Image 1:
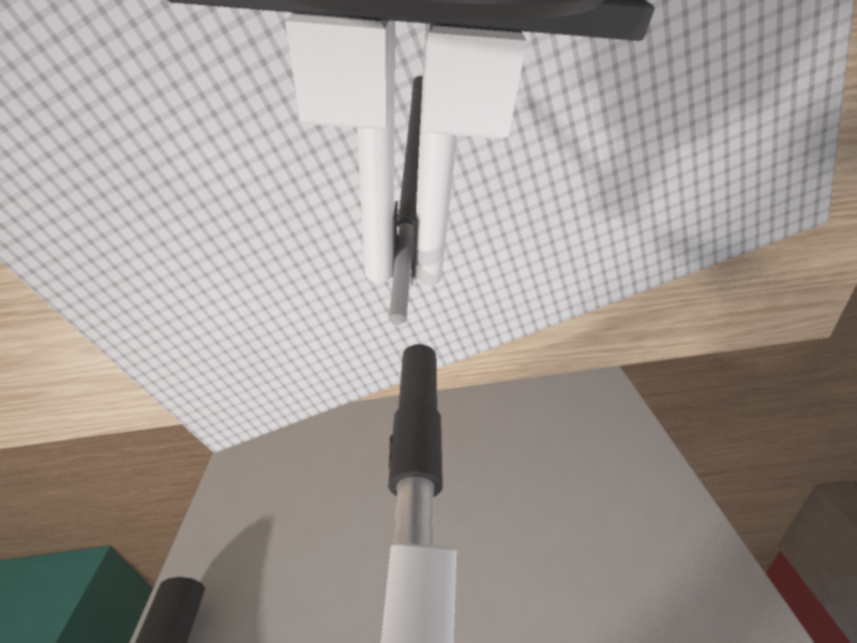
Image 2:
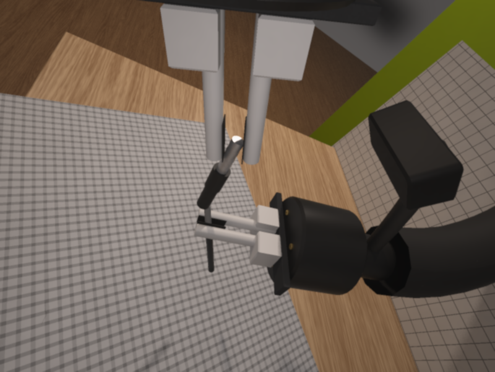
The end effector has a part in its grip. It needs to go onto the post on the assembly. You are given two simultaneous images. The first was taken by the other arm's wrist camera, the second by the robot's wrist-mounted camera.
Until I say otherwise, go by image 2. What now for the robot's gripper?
Swing the part's back end 20 degrees left and 5 degrees away from the camera, pivoting on its leading end. Shift the part 2.9 mm right and 6.5 mm away from the camera. Then slide it straight on.
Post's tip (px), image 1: (397, 322)
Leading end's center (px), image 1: (419, 355)
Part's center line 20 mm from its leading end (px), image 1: (417, 413)
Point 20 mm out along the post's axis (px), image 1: (390, 388)
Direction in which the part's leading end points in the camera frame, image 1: [0.00, -0.63, 0.77]
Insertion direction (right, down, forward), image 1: [0.05, -0.86, 0.50]
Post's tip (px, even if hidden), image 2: (207, 204)
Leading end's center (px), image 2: (203, 204)
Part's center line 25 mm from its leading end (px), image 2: (214, 183)
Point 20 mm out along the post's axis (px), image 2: (205, 186)
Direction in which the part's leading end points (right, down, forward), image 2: [-0.43, 0.59, 0.68]
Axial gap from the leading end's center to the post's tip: 9.2 mm
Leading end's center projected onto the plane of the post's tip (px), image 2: (203, 211)
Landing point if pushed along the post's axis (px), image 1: (421, 326)
